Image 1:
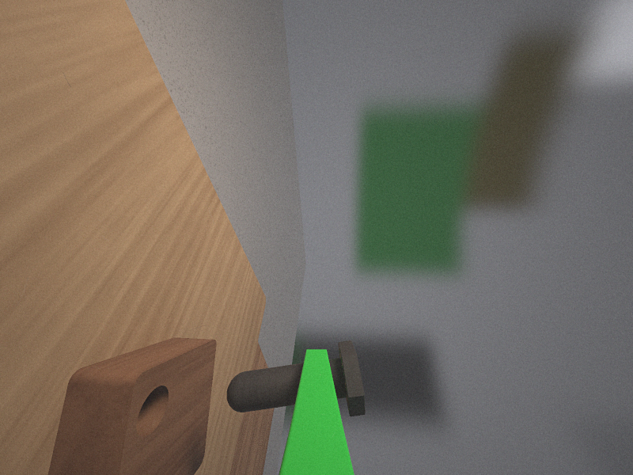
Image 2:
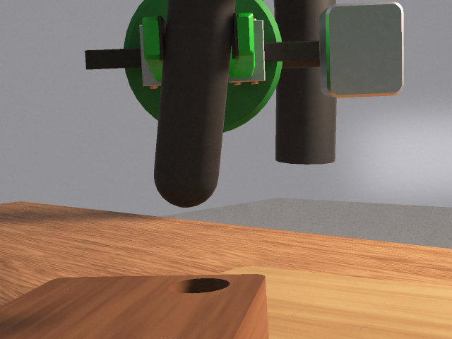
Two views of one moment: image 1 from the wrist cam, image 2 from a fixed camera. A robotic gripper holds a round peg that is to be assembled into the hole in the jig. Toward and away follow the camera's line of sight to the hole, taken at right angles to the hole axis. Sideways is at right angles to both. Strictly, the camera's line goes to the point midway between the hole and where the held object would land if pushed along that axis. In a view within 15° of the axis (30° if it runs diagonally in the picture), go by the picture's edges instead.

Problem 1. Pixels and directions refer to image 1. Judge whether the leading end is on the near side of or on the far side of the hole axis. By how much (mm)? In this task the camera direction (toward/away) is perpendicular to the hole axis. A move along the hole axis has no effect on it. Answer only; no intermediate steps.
17.3 mm to the far side
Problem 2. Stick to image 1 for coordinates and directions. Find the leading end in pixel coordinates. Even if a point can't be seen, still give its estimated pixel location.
(228, 393)
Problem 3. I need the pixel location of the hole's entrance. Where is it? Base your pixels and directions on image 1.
(153, 409)
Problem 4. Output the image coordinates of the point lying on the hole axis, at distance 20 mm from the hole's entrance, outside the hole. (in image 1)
(191, 412)
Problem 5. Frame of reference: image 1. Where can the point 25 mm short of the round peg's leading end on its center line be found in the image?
(270, 387)
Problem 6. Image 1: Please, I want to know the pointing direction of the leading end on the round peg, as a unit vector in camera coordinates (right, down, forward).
[-0.99, 0.14, 0.00]
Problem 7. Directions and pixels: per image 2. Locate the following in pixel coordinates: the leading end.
(183, 206)
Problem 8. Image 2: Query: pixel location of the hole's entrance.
(199, 285)
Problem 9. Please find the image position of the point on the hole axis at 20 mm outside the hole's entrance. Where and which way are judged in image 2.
(195, 228)
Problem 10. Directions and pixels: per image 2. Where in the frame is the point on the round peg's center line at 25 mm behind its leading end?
(190, 126)
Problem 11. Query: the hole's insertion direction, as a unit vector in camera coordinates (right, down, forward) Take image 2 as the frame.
[0.06, 1.00, 0.06]
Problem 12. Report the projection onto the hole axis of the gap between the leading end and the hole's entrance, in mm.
30.0
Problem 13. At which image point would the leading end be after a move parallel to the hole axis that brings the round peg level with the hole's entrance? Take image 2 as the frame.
(189, 300)
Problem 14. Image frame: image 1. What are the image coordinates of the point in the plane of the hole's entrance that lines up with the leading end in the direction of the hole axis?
(179, 390)
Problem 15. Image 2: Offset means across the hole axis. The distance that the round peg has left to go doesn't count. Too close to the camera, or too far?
Too close.
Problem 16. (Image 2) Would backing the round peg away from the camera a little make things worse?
No
